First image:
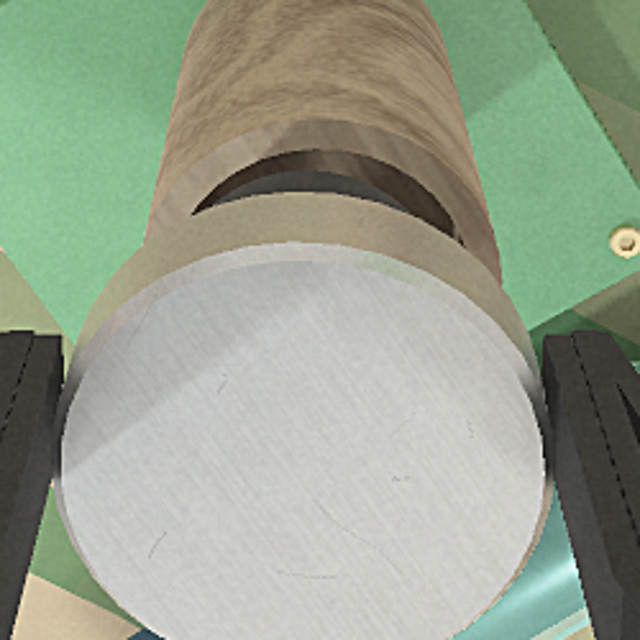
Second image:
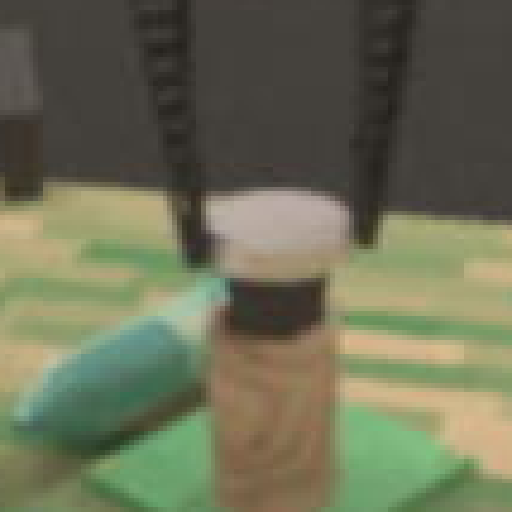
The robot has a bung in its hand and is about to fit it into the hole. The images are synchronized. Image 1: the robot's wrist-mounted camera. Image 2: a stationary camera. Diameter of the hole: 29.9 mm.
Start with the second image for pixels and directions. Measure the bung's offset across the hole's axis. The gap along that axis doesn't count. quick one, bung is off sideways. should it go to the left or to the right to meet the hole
to the left

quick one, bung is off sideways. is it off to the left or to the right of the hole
to the right
